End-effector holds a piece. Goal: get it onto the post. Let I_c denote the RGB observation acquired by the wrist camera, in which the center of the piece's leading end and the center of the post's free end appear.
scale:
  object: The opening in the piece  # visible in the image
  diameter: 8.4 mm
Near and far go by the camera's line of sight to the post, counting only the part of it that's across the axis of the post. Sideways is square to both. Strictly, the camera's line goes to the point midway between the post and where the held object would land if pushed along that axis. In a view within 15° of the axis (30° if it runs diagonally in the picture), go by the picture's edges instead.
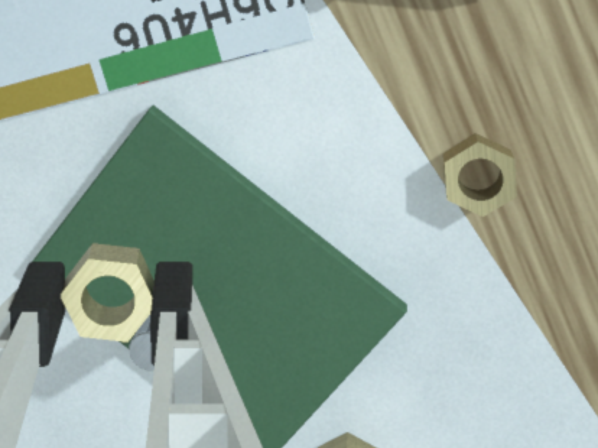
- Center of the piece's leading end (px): (112, 282)
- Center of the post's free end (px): (148, 352)
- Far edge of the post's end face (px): (139, 368)
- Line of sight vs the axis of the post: 30°
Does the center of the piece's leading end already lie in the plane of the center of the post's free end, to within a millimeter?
No
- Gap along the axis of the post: 23 mm
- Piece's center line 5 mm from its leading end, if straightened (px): (103, 295)
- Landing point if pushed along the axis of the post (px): (145, 232)
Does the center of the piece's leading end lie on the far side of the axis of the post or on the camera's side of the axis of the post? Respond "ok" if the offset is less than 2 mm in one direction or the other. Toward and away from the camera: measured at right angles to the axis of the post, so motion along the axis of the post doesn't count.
Camera's side
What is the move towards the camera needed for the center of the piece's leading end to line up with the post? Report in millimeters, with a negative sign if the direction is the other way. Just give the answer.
-21
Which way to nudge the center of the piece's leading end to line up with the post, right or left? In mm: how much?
11 mm right
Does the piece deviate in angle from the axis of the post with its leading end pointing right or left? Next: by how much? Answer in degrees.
9° left
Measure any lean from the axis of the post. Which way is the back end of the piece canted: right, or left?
It's canted right.
